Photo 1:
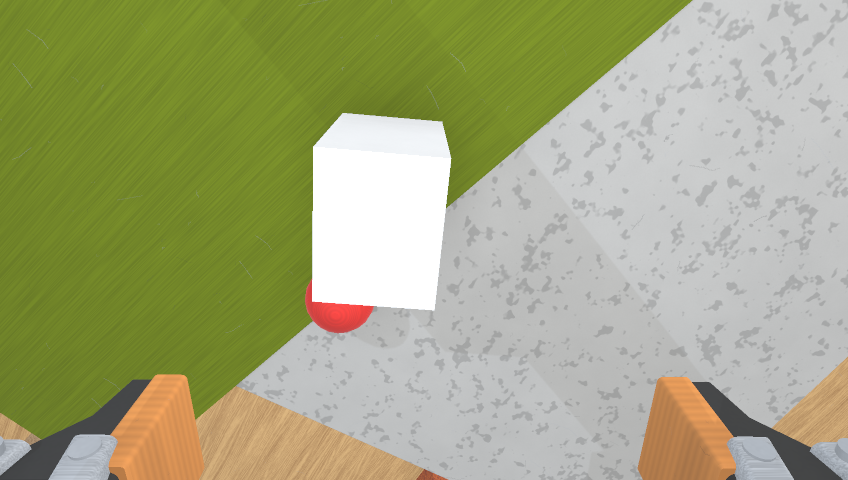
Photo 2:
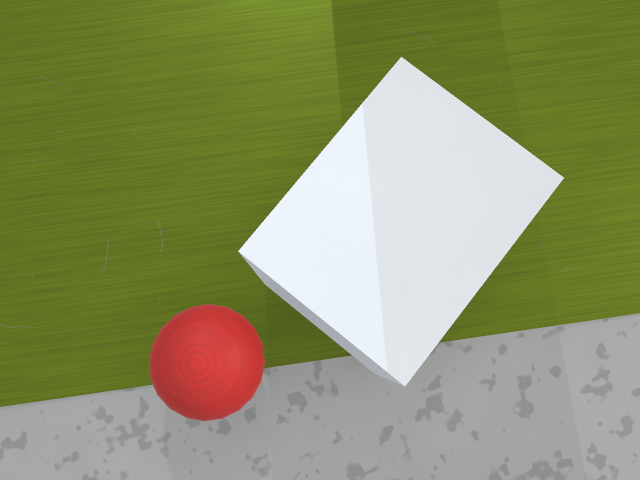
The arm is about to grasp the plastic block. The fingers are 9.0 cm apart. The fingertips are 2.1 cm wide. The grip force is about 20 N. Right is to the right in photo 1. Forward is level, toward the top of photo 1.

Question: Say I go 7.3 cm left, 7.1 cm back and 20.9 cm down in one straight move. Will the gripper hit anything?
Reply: Yes
